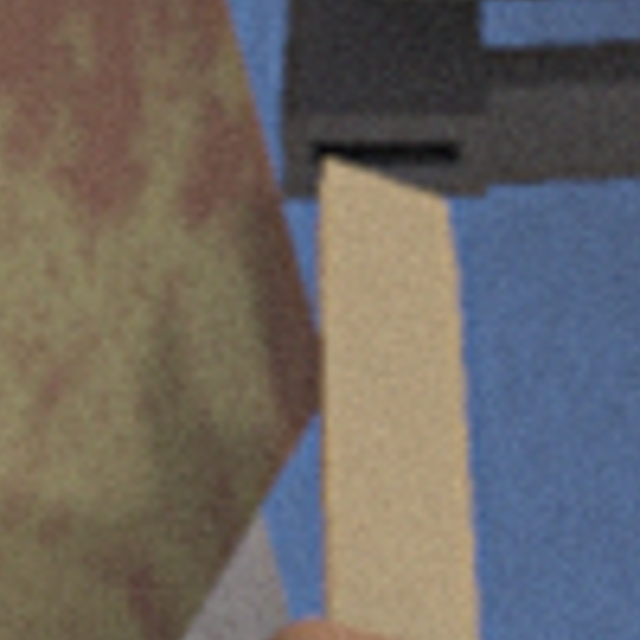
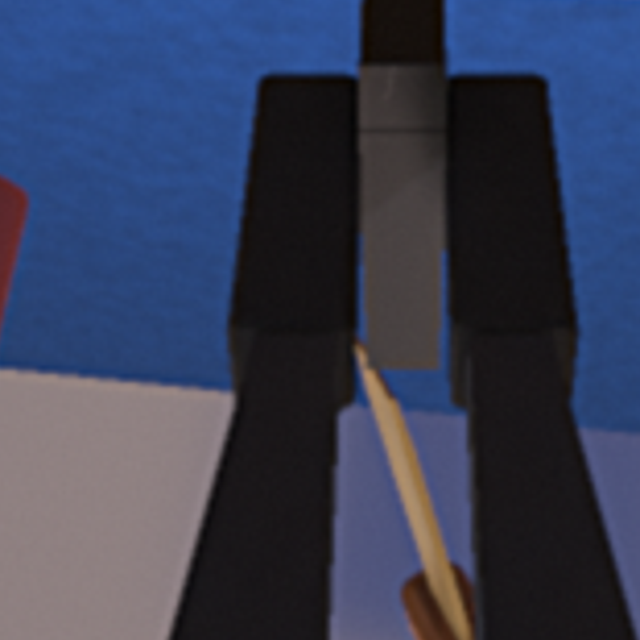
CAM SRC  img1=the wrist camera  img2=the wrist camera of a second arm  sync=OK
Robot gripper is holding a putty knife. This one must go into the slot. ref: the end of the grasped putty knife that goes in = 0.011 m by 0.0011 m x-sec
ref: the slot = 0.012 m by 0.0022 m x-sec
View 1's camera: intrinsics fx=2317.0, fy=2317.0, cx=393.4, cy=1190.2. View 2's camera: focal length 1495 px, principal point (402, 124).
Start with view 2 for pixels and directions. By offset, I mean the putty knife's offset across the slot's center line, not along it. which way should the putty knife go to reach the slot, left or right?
right
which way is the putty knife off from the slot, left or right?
left
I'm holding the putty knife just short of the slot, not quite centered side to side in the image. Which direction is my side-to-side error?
Leftward.
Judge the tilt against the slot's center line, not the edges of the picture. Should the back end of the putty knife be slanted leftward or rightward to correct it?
It should be slanted leftward.
